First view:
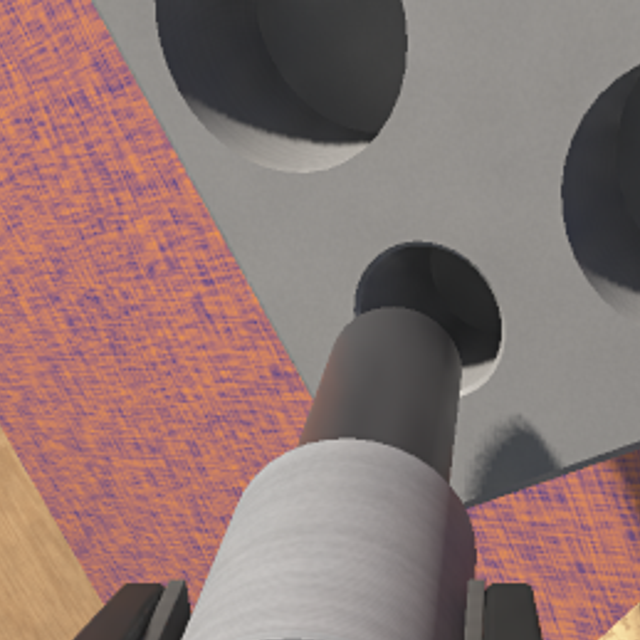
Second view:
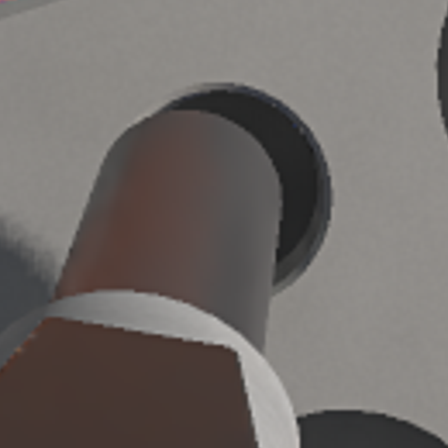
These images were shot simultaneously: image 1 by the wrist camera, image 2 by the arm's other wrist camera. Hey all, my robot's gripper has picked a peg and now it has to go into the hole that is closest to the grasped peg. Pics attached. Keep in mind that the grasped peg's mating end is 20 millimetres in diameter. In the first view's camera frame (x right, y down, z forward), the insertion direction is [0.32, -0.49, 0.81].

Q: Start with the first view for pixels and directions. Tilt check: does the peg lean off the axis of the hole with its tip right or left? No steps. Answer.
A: Left
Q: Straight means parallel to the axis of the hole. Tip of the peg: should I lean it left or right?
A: Right.
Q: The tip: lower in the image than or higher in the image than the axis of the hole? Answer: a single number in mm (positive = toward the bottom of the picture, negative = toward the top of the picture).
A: 3
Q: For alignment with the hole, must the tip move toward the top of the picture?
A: Yes
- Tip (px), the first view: (395, 371)
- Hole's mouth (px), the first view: (428, 322)
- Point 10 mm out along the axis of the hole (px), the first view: (403, 343)
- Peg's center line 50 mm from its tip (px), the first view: (359, 525)
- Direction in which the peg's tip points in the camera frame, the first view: [0.00, -0.51, 0.86]
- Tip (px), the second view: (189, 199)
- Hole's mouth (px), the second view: (220, 197)
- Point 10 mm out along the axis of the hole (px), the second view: (218, 201)
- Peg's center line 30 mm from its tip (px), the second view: (161, 315)
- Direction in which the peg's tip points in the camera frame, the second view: [0.00, -0.51, 0.86]
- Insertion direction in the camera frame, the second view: [-0.06, -0.22, 0.97]
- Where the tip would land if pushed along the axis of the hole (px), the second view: (194, 193)
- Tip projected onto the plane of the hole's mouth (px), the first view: (430, 341)
